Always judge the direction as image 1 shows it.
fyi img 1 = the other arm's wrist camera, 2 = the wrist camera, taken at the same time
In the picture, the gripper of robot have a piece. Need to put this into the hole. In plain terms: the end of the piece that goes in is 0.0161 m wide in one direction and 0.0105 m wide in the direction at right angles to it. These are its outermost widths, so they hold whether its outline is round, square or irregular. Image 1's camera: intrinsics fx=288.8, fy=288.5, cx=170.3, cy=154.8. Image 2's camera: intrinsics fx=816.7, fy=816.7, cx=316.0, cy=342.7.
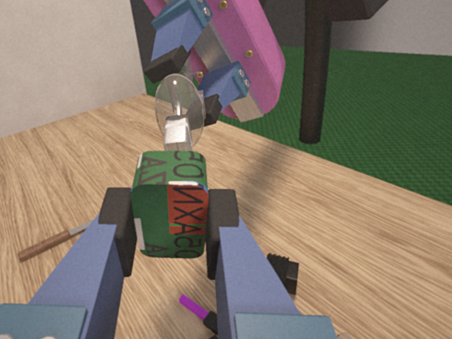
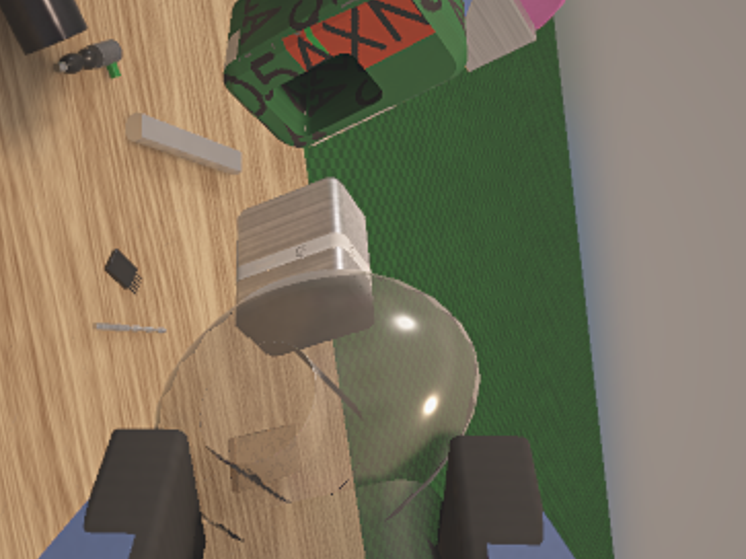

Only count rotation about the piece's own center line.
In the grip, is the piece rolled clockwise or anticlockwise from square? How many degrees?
24 deg clockwise
